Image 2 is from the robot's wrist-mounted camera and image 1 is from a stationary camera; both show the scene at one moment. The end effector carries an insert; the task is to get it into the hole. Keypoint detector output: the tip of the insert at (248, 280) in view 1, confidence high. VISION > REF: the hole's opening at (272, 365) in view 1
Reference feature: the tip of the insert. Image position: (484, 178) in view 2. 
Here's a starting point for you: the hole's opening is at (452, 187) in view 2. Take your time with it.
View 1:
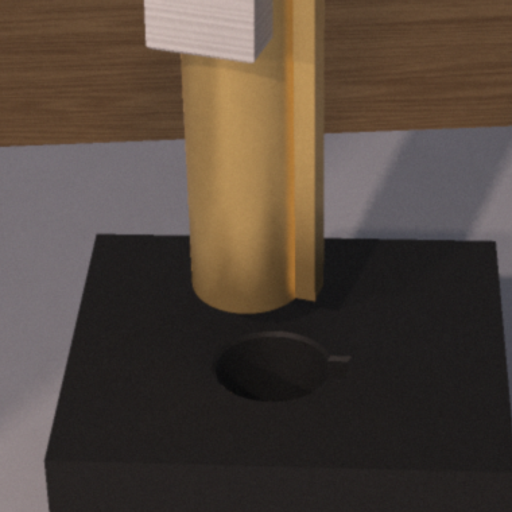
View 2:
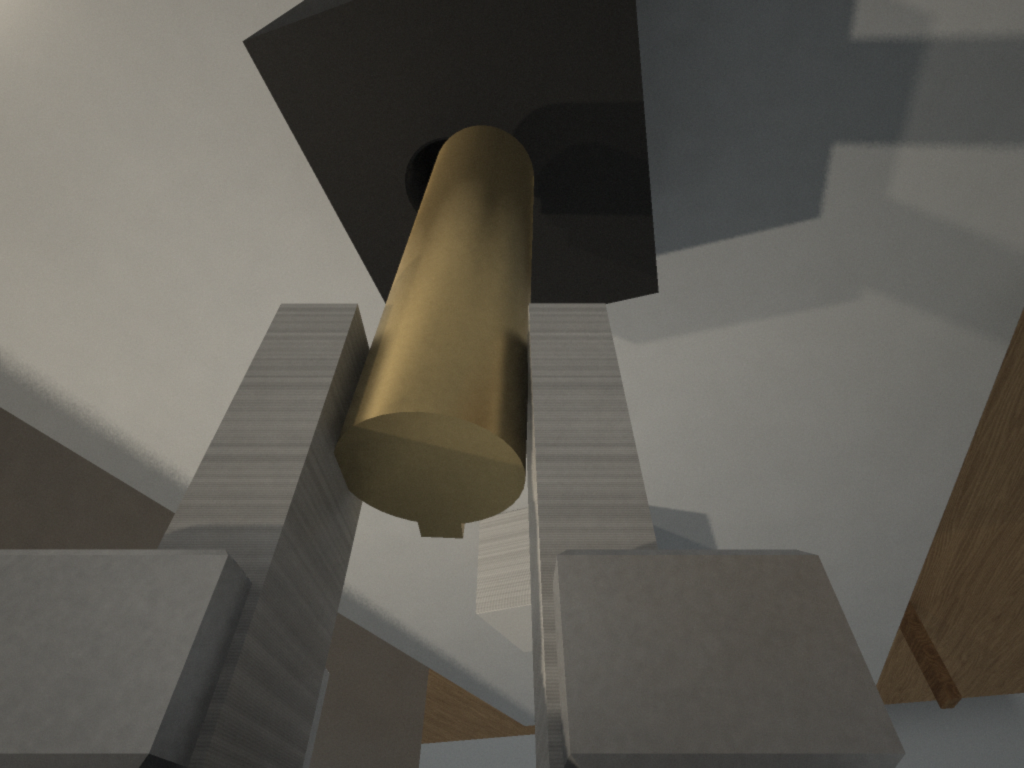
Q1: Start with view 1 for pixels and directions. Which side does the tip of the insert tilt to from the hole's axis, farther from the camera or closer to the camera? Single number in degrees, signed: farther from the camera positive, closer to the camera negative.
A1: 2.4

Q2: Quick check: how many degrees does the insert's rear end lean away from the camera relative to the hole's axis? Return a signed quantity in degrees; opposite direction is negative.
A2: -2.4

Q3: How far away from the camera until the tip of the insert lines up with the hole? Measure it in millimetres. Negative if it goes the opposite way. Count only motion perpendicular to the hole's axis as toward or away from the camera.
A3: -11.7

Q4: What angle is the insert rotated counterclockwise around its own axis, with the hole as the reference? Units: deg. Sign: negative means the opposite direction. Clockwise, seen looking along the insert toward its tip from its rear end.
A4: -15.5

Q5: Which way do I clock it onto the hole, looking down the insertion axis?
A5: Counterclockwise
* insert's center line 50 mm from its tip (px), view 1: (242, 74)
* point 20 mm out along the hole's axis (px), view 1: (271, 287)
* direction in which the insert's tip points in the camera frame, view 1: [0.03, 0.77, 0.63]
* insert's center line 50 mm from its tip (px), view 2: (462, 299)
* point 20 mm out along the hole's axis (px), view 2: (446, 222)
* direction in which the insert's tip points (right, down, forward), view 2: [0.05, -0.73, 0.69]
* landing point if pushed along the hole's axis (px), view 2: (486, 155)
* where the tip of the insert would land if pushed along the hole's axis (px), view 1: (249, 334)
